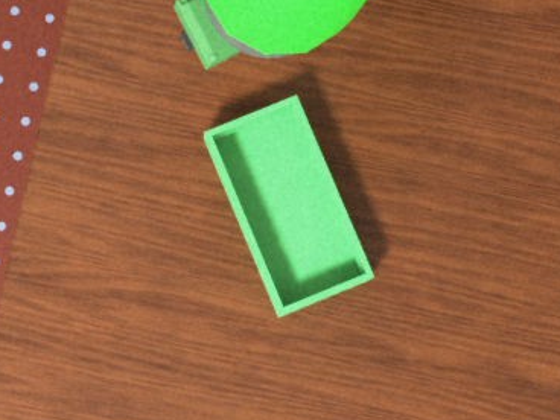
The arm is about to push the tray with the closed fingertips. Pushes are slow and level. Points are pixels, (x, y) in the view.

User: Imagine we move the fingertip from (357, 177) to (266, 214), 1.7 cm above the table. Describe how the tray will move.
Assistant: It slides along with almost no turn.
